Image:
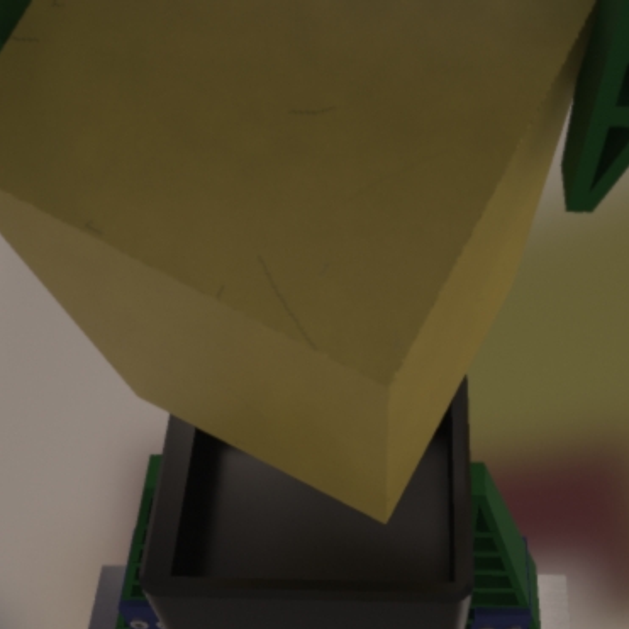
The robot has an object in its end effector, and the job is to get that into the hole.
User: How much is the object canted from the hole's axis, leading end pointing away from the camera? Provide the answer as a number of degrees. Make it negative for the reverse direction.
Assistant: +21.9
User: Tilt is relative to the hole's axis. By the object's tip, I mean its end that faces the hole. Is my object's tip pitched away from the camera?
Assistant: Yes.
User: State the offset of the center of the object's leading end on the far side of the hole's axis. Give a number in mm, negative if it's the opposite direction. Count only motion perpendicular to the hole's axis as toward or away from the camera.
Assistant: +3.5
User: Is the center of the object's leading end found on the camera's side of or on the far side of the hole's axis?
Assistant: far side
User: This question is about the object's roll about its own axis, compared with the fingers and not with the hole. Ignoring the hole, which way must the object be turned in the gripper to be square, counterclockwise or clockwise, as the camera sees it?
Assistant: It must be turned counterclockwise in the gripper.
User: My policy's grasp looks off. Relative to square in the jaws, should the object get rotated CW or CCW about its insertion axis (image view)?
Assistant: CCW
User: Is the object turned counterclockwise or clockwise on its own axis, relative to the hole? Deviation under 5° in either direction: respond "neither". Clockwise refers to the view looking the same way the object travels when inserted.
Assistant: clockwise
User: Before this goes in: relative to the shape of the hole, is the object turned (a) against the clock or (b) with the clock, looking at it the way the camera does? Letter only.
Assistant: b
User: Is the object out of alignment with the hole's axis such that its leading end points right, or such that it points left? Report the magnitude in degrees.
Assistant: 2.2° right
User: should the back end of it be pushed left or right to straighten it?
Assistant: right
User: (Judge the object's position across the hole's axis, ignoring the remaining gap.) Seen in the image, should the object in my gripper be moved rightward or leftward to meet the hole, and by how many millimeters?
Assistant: Leftward, 3.9 mm
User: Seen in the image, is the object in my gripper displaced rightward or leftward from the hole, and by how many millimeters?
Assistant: Rightward, 3.9 mm
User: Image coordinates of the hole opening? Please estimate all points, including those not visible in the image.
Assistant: (321, 464)
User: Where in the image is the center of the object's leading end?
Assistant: (326, 340)
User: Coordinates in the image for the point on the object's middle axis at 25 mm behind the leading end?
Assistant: (317, 279)
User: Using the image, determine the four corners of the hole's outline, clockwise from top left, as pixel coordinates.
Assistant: (206, 363), (451, 369), (455, 582), (169, 576)
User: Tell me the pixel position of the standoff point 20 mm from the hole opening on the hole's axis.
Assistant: (315, 409)
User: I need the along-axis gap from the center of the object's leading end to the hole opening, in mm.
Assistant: 36.6
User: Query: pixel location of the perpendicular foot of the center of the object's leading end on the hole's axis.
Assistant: (309, 354)
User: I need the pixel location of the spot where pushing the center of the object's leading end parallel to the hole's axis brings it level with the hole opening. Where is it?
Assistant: (336, 452)
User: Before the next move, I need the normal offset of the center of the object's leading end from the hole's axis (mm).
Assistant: 5.3
